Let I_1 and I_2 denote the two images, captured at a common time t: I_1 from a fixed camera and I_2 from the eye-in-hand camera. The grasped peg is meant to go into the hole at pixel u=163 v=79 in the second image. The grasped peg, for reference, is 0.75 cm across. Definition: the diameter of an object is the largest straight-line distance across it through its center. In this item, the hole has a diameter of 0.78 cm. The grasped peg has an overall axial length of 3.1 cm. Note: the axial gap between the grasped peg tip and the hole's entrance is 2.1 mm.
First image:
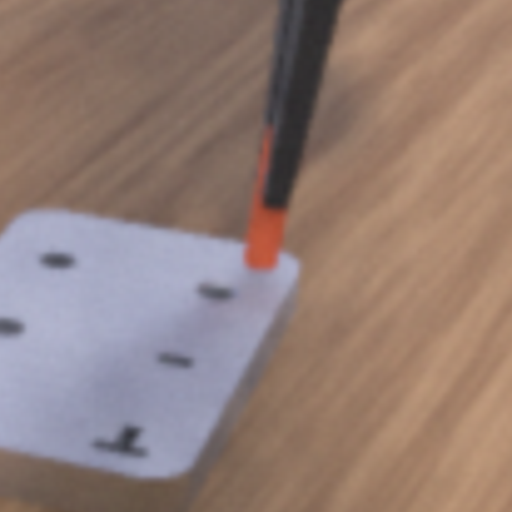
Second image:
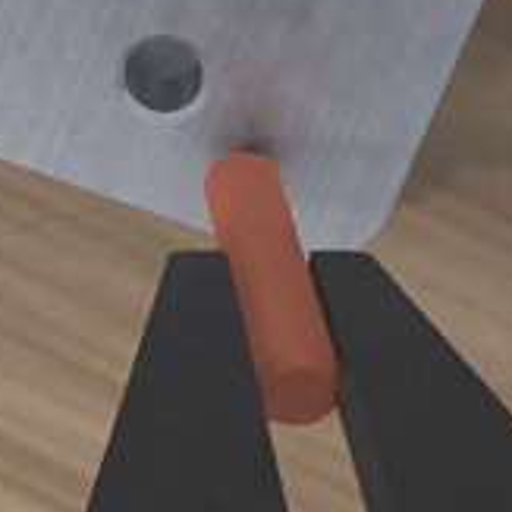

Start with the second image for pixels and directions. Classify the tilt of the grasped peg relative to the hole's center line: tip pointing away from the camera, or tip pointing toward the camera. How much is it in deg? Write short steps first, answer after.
Tip at (241, 179)
30 mm back along its center line: (294, 384)
If it were straight, that would be at (246, 352)
The difference has a component of 32.0 px away from the camera
At about 10.97 px/mm, that's 32.0 / 10.97 = 2.9 mm
Its rear end leans asin(2.9 / 30) = 6° that way, so its tip points toward the camera
Final answer: 6 degrees toward

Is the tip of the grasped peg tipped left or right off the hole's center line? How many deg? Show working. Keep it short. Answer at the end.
Tip at (241, 179)
30 mm back along its center line: (294, 384)
If it were straight, that would be at (246, 352)
The difference has a component of 49.2 px right
At about 12.61 px/mm, that's 49.2 / 12.61 = 3.9 mm
Its rear end leans asin(3.9 / 30) = 7° that way, so its tip points left
Final answer: 7 degrees left

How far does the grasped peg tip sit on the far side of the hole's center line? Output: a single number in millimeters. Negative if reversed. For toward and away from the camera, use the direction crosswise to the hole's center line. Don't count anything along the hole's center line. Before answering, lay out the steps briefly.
The second image: tip at (241, 179), hole at (163, 79)
The first image: tip at (259, 267), hole at (217, 290)
Let g be the gap along the axis, d the offset away from the second image's camera, and s the offset to the right in the second image
s ≈ 7.7 mm
In the second image it looks 9.0 mm out along the axis: 0.4 g + 0.91 d - 0.05 s = 9.0
In the first image it looks 5.7 mm out along the axis: 0.9 g + 0.05 d + 0.43 s = 5.7
Solving: g = 2.1 mm, d = 9.4 mm
Final answer: 9.4

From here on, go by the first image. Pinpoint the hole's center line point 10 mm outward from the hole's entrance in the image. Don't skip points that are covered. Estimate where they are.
(221, 248)

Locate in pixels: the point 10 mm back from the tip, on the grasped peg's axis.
(267, 223)

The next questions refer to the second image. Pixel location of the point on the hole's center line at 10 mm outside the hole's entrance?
(159, 123)

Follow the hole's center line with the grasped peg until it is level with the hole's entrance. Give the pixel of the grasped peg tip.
(240, 169)

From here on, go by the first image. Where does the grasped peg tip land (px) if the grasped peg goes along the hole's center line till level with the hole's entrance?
(258, 276)

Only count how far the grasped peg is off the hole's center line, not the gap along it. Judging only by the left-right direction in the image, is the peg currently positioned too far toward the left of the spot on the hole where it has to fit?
No
